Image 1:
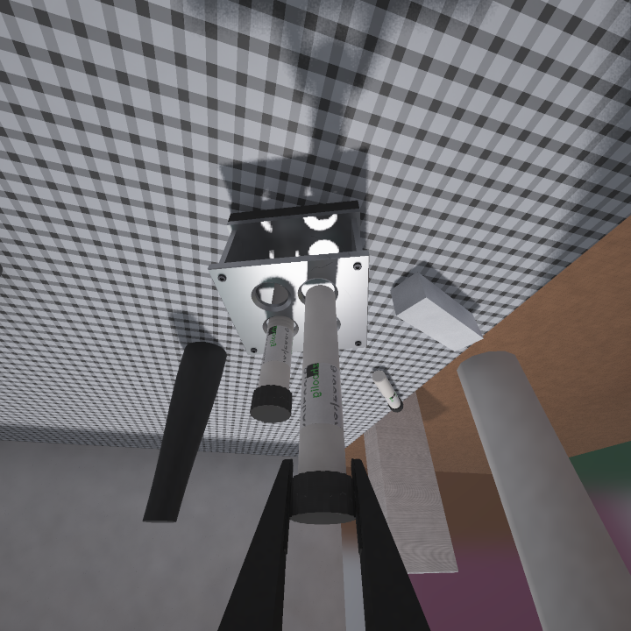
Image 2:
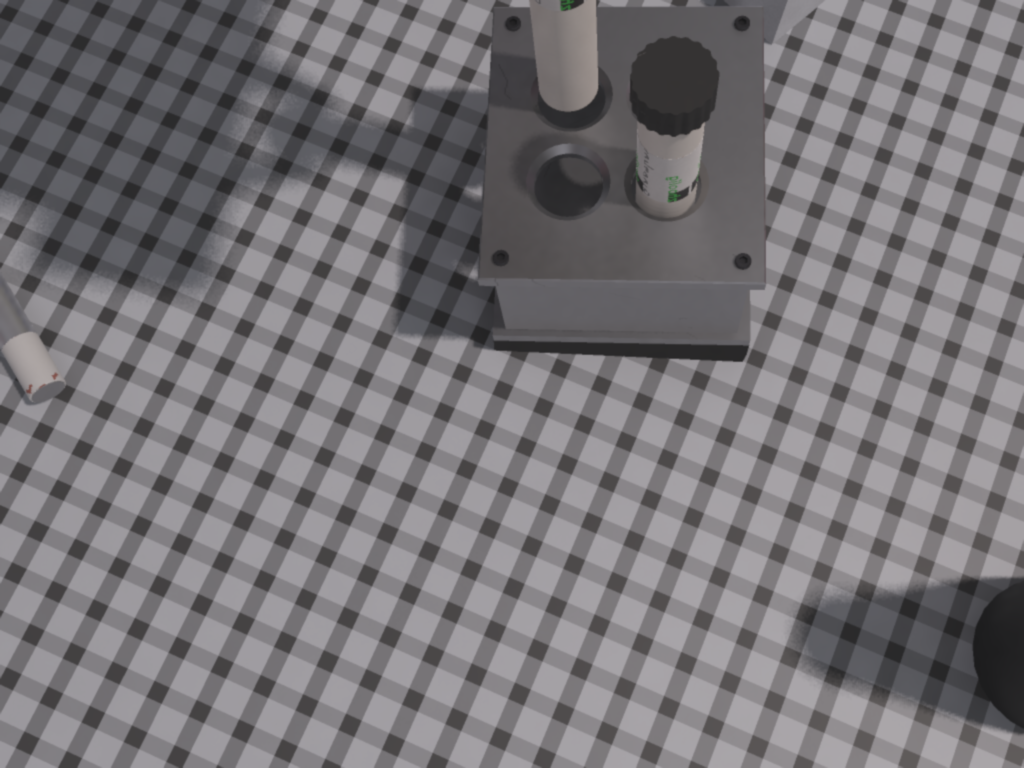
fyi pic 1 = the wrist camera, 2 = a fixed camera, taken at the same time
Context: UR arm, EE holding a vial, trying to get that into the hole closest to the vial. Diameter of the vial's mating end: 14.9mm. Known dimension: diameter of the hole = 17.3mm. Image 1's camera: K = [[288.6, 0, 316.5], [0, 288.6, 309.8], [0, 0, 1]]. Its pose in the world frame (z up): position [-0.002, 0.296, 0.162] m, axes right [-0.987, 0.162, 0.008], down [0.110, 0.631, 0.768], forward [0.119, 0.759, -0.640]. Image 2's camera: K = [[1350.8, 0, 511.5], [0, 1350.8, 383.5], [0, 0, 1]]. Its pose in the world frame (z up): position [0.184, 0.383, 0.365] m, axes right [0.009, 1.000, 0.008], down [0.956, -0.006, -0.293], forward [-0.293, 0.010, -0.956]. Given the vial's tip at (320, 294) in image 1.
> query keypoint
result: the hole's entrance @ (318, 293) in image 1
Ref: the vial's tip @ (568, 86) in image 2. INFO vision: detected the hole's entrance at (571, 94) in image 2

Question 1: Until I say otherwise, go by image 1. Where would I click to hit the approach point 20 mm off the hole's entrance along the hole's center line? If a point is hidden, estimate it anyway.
(318, 323)
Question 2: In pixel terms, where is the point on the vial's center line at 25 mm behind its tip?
(320, 333)
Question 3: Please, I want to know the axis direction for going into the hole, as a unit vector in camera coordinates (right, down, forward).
[0.00, -0.71, 0.70]
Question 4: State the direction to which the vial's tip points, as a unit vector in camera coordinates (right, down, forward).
[0.00, -0.71, 0.70]
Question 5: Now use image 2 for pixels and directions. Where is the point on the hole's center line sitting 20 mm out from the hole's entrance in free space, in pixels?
(568, 52)
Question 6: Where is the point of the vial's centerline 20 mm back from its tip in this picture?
(565, 44)
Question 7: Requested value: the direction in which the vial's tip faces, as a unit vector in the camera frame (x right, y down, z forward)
[0.08, 0.30, 0.95]
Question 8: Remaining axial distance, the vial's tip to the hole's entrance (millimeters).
1.7 mm
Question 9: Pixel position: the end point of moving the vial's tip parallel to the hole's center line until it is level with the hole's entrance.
(568, 90)
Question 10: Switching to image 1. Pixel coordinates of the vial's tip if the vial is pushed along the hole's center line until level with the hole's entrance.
(320, 292)
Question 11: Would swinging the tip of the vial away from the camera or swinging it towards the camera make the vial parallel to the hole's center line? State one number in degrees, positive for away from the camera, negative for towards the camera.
0
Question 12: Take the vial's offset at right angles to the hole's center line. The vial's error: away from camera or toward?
Toward the camera.
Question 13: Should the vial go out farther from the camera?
Yes
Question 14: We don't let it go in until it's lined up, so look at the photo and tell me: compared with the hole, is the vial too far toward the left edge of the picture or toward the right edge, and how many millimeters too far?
Toward the right edge, 1.1 mm
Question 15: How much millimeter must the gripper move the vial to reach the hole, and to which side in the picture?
1.1 mm to the left
